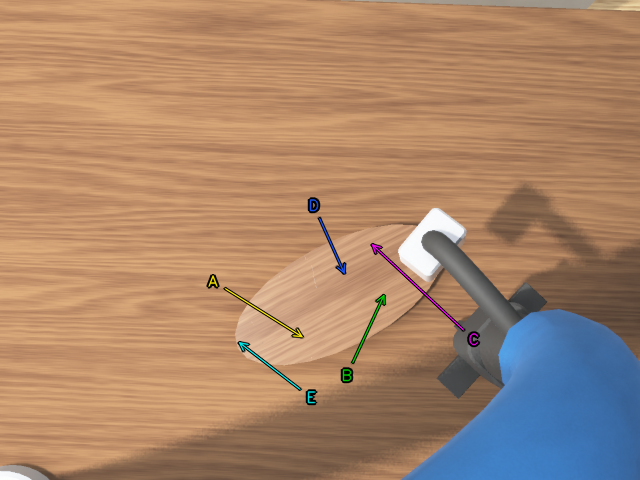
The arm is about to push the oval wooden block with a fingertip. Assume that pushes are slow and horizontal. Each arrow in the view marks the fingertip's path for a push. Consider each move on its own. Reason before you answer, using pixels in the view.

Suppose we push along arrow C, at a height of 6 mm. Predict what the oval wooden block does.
Center of mass: (339, 294)
Path: (463, 329) to (372, 244)
Looking along the push, its line passes 48 mm right of the center of mass.
Pushing on the right turns it counterclockwise.
Answer: It slides, and turns counterclockwise by about 30° (seen from above).

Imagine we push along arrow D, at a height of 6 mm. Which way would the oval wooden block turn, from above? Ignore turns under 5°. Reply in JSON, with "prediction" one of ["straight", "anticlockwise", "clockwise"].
Center of mass: (339, 294)
Path: (319, 218) to (344, 272)
Looking along the push, its line passes 11 mm left of the center of mass.
Pushing on the left turns it clockwise.
Answer: {"prediction": "clockwise"}

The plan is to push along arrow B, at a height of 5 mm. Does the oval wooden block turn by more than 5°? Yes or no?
Center of mass: (339, 294)
Path: (352, 362) to (383, 295)
Looking along the push, its line passes 34 mm right of the center of mass.
Pushing on the right turns it counterclockwise.
Answer: Yes

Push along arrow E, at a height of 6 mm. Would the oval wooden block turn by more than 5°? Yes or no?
Center of mass: (339, 294)
Path: (300, 389) to (239, 342)
Looking along the push, its line passes 81 mm left of the center of mass.
Pushing on the left turns it clockwise.
Answer: Yes
